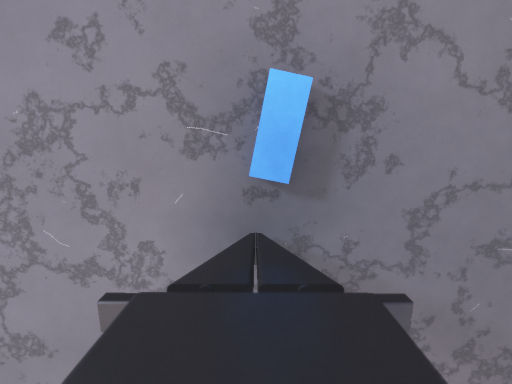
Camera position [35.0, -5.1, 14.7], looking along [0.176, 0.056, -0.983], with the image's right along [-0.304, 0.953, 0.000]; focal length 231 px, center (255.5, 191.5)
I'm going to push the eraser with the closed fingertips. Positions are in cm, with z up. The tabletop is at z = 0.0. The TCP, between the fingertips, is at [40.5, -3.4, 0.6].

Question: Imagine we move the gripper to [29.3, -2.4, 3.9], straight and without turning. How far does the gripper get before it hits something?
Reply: All the way

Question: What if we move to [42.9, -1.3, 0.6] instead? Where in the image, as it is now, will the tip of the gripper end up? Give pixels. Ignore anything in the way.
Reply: [273, 281]

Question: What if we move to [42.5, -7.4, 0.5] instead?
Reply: [188, 249]

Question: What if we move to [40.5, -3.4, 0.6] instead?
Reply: [255, 240]

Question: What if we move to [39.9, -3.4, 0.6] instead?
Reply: [258, 230]

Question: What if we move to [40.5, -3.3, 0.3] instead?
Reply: [257, 238]
